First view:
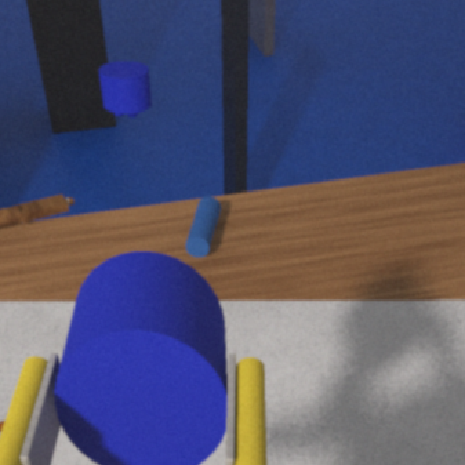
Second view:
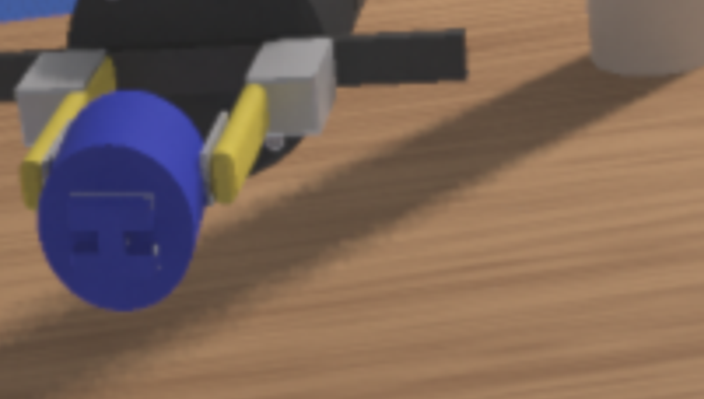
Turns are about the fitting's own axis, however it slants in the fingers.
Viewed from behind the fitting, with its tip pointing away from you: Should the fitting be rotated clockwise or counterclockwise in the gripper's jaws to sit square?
Clockwise
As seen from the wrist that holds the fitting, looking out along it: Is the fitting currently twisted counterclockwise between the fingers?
Yes
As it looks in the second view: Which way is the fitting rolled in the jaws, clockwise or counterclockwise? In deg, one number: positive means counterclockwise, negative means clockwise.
-4.4
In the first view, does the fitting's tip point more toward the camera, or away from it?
Away
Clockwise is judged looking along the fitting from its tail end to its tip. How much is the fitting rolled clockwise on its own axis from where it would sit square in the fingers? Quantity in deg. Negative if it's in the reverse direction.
-4.4
